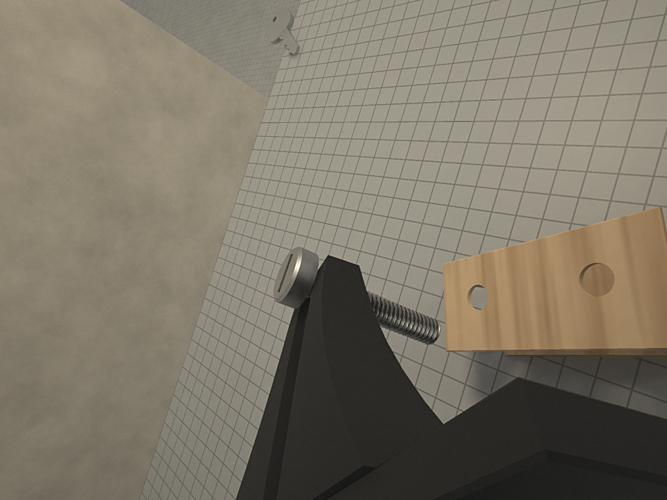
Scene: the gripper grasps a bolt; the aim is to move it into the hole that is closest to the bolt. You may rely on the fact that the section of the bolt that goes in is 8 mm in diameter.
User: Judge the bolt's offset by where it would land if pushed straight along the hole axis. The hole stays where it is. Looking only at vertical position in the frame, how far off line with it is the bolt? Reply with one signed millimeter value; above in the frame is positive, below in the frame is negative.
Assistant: -12 mm
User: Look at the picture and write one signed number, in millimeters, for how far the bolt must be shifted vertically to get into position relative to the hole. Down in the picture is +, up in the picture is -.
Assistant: -12 mm
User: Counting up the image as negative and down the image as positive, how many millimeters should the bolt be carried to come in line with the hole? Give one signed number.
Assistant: -12 mm
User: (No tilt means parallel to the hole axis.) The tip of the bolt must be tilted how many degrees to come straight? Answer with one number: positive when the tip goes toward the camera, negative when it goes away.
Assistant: -5°
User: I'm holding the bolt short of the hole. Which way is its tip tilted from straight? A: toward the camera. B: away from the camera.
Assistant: A
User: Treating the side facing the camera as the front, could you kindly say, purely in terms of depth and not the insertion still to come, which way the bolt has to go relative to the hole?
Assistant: Toward the back
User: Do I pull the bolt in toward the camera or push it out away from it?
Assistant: Push it out away from the camera, 1 mm.
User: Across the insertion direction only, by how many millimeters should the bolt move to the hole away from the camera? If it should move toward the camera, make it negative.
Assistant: +1 mm
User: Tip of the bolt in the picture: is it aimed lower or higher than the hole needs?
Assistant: lower
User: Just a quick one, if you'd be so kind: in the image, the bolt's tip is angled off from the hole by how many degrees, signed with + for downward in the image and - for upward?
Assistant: +14°
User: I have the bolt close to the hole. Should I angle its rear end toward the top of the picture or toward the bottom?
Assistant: Bottom
